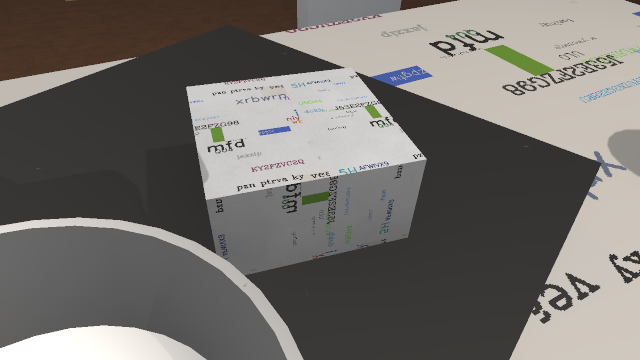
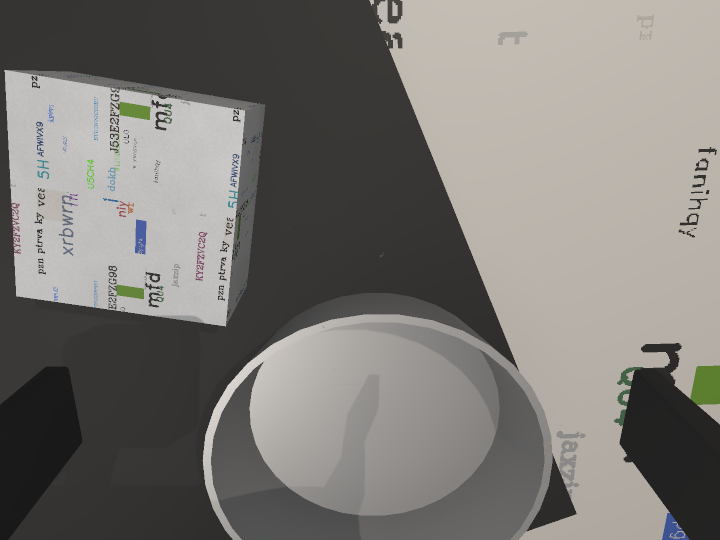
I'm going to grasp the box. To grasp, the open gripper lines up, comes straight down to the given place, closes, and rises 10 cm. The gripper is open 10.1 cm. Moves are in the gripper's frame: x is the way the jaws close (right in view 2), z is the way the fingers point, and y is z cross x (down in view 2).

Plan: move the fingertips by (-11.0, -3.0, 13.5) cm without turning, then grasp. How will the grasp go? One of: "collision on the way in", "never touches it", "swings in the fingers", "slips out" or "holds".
collision on the way in

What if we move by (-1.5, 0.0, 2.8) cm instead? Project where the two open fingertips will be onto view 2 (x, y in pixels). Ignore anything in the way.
(69, 336) and (505, 339)

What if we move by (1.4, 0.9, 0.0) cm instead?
(159, 448) and (691, 450)

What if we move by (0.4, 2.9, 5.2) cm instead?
(194, 390) and (539, 391)

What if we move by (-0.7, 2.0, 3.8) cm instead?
(133, 389) and (517, 391)

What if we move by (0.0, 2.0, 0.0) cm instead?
(93, 496) and (608, 497)

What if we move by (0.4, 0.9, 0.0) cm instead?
(107, 448) and (640, 450)
